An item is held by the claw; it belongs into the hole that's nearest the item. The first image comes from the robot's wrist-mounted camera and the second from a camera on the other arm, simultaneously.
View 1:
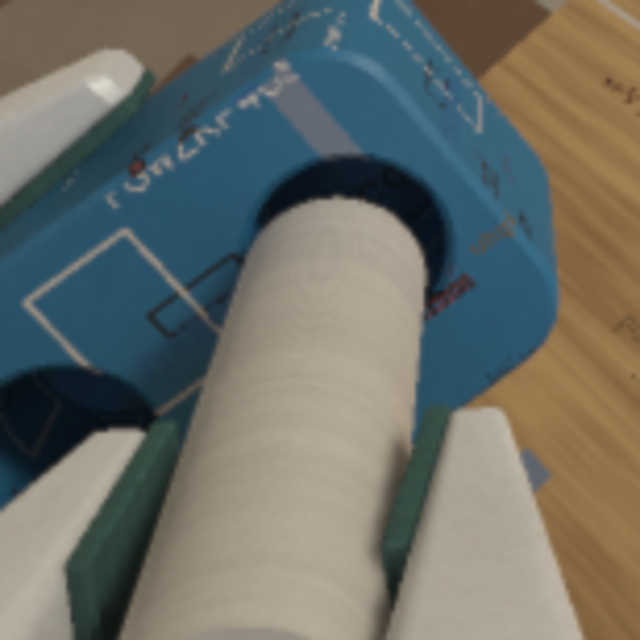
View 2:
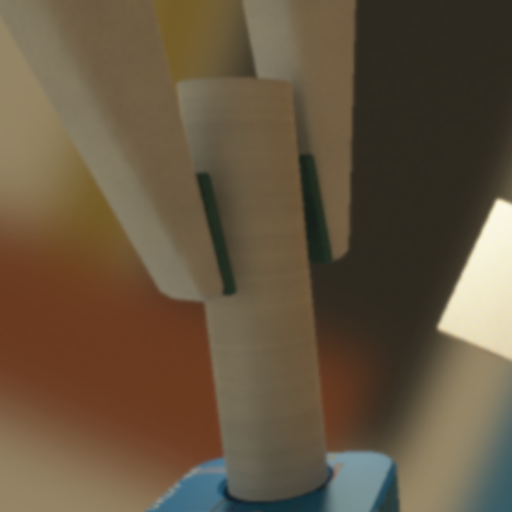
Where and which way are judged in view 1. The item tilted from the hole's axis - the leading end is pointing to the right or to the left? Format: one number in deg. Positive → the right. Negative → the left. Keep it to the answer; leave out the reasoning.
0
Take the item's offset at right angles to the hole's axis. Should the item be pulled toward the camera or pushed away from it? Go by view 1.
pulled
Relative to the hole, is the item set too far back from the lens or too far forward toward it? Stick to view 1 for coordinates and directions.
Too far back from the lens, 2.7 mm.
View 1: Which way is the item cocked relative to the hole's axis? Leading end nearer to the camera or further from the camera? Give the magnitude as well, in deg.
0°
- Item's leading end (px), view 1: (334, 281)
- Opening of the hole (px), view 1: (348, 251)
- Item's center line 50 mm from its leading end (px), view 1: (268, 598)
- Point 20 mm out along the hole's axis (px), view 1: (329, 349)
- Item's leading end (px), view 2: (279, 481)
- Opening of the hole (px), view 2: (277, 479)
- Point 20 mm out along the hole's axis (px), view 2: (264, 369)
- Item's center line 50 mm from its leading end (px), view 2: (246, 185)
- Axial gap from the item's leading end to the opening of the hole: 0.8 mm
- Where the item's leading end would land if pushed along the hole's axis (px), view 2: (279, 485)
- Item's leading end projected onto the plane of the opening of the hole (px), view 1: (335, 277)
